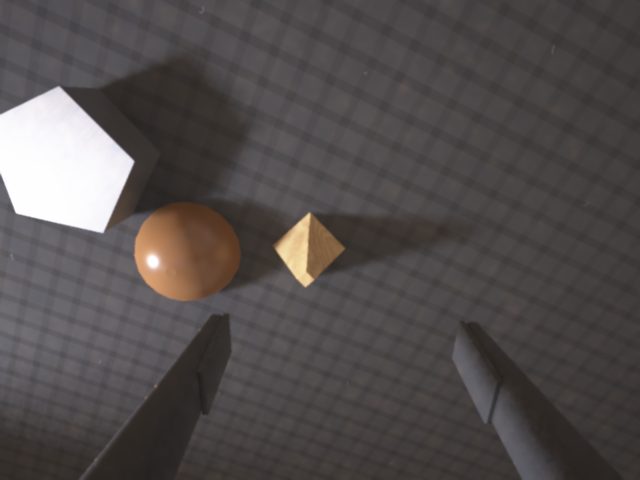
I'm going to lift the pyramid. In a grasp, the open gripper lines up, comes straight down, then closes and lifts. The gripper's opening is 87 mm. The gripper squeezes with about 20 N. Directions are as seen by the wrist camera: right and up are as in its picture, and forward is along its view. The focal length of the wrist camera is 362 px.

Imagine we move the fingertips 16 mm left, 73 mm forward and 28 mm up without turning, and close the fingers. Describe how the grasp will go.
It's held firmly, and lifts cleanly.

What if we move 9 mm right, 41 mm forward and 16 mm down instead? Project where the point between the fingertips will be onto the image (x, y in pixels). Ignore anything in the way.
(356, 347)

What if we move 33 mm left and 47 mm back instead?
(228, 383)

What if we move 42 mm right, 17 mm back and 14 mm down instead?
(468, 390)

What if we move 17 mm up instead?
(343, 290)

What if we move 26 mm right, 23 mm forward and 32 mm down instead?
(396, 393)

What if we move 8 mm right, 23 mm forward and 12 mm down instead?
(356, 349)

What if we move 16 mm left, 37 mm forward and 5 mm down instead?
(306, 326)

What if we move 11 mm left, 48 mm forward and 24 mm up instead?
(315, 265)
